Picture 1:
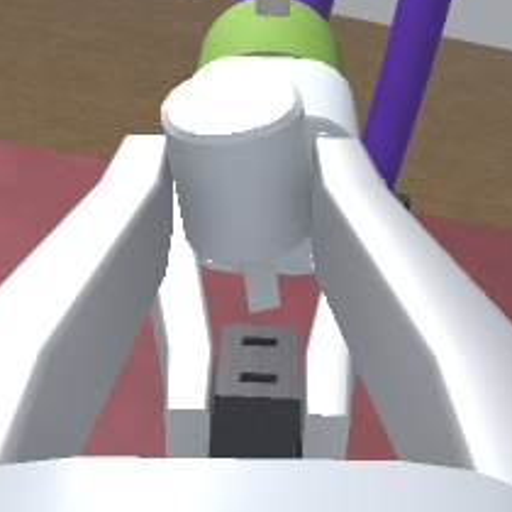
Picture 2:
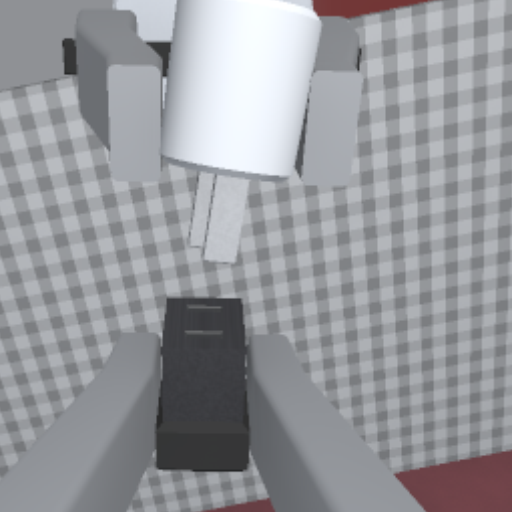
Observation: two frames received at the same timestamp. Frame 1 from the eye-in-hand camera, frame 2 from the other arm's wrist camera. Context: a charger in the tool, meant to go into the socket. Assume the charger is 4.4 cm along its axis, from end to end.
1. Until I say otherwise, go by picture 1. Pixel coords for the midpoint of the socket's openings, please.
(259, 359)

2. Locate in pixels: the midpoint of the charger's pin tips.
(257, 289)

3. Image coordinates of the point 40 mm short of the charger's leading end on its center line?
(233, 120)

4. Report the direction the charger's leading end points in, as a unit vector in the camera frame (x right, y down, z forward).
[0.12, 0.80, 0.59]

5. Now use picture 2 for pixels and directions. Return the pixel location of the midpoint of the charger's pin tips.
(210, 254)

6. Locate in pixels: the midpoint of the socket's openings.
(204, 321)

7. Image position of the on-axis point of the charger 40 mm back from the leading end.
(245, 31)

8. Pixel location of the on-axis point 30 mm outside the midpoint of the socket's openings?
(206, 178)

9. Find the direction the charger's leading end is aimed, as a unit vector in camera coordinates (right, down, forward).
[-0.16, 0.91, 0.38]

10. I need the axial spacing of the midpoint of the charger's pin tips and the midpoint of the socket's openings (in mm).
15.7 mm

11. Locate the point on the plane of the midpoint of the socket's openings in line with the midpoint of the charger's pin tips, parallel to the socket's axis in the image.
(208, 326)

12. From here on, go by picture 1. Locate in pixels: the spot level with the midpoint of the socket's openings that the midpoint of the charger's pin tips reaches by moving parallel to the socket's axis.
(255, 351)

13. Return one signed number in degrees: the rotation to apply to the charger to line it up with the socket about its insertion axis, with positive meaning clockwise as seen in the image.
13

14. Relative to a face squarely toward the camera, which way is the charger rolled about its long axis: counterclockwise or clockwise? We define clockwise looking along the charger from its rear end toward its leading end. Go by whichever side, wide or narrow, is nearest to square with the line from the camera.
counterclockwise

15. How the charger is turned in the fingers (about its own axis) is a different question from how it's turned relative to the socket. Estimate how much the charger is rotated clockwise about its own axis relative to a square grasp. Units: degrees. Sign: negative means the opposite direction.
-12

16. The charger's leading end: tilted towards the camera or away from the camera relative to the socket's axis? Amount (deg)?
away, 9°

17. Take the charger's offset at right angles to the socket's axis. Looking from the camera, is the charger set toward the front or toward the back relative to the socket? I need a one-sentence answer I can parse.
It is set toward the back.

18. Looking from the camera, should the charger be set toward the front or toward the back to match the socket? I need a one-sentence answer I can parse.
It should be set toward the front.
